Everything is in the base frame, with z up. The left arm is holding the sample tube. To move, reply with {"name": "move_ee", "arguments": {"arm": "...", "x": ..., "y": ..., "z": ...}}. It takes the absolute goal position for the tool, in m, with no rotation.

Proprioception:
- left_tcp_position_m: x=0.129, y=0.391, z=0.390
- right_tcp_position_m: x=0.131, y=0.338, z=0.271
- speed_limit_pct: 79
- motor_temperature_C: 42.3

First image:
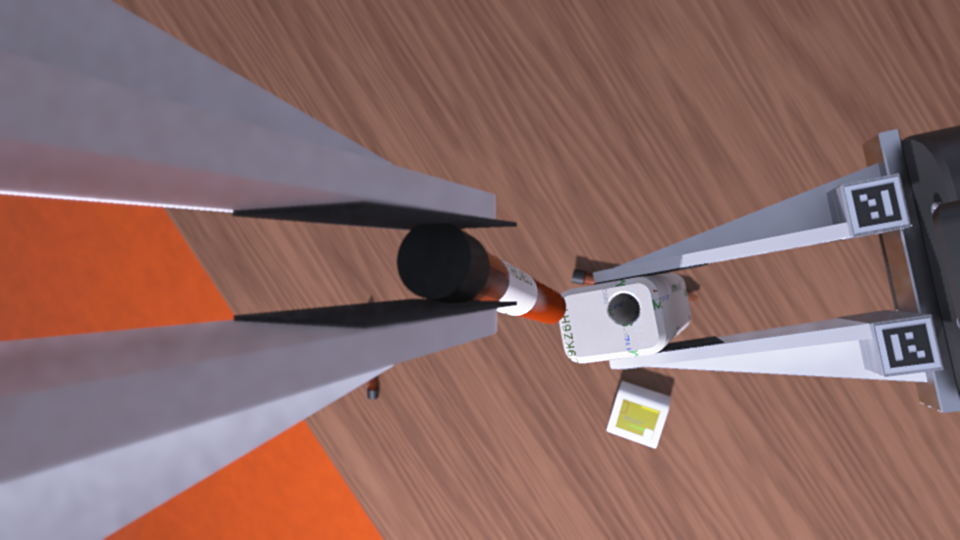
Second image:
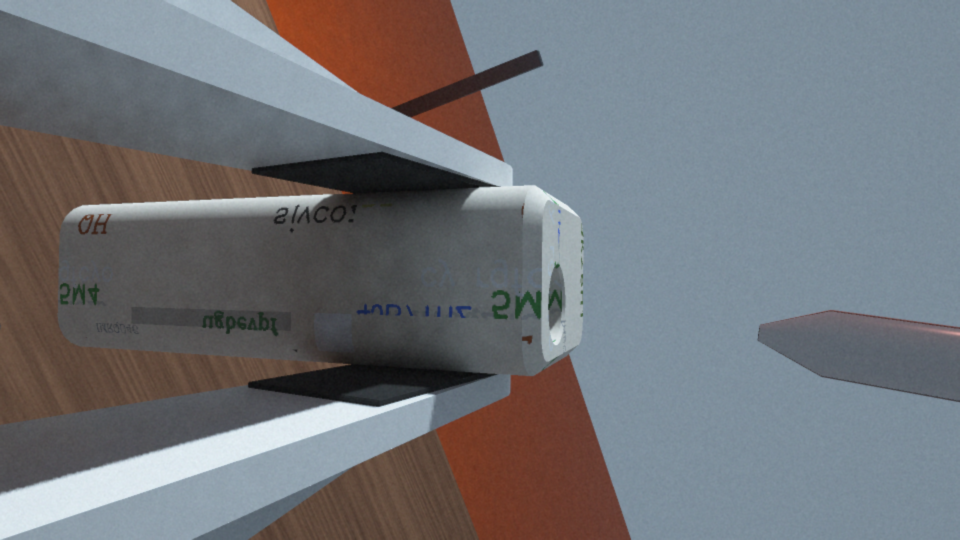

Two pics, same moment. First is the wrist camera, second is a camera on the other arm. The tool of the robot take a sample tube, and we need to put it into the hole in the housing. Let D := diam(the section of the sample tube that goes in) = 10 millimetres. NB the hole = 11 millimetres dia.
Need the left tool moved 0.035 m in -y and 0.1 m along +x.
{"name": "move_ee", "arguments": {"arm": "left", "x": 0.229, "y": 0.356, "z": 0.390}}
